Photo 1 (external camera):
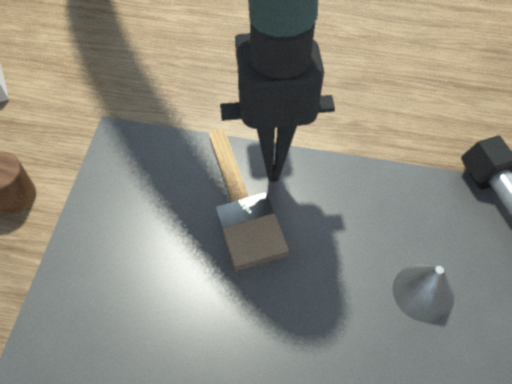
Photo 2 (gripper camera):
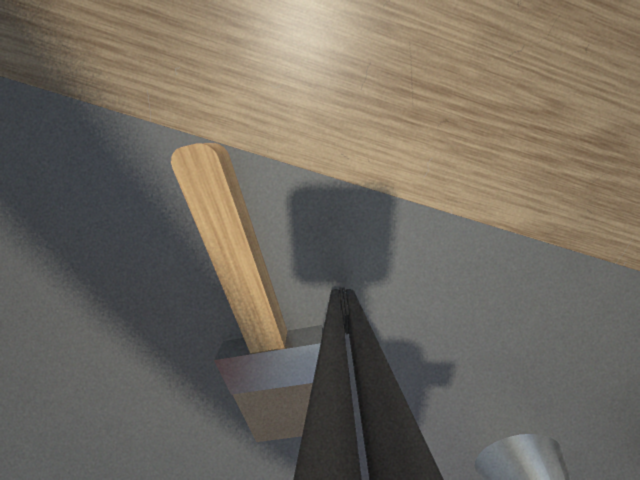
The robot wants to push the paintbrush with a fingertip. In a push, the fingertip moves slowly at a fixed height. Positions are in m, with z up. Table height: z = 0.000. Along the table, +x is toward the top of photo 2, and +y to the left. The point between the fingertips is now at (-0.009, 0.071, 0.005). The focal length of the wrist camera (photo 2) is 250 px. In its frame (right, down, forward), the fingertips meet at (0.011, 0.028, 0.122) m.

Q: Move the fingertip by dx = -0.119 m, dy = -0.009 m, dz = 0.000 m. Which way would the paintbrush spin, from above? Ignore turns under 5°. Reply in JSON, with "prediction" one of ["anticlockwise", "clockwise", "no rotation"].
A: {"prediction": "no rotation"}

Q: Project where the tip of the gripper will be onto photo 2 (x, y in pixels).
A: (350, 445)
